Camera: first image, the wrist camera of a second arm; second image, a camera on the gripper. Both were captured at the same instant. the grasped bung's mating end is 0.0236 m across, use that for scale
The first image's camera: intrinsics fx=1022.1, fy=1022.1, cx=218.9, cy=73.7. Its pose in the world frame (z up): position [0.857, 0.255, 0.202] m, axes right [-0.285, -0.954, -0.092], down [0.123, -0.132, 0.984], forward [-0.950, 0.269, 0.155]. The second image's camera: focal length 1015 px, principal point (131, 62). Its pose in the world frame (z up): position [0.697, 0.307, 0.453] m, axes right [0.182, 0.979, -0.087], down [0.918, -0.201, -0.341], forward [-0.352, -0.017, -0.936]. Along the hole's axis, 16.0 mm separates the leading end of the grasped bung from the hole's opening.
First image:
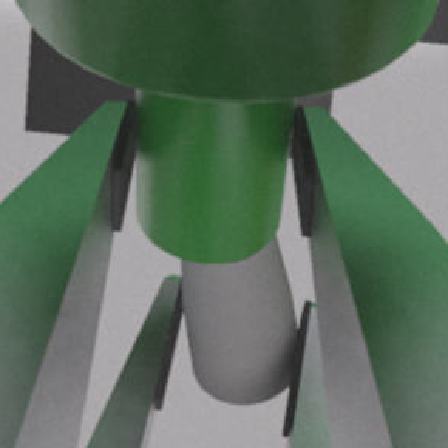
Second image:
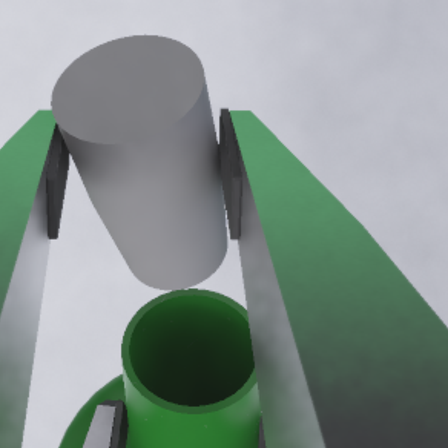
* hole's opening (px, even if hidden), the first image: (208, 209)
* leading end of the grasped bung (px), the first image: (226, 228)
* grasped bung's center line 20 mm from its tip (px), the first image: (236, 295)
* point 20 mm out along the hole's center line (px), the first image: (204, 281)
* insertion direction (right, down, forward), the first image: [0.05, -0.79, -0.61]
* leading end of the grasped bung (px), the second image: (176, 247)
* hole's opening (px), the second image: (192, 348)
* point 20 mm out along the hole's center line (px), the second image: (191, 282)
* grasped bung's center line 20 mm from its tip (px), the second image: (154, 175)
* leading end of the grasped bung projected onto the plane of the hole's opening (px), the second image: (178, 299)
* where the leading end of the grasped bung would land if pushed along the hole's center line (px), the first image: (230, 171)
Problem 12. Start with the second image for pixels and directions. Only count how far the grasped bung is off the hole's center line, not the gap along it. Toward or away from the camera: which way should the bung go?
Toward the camera
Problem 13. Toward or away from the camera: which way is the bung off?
Away from the camera
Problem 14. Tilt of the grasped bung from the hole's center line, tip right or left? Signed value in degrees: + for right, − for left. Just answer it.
10
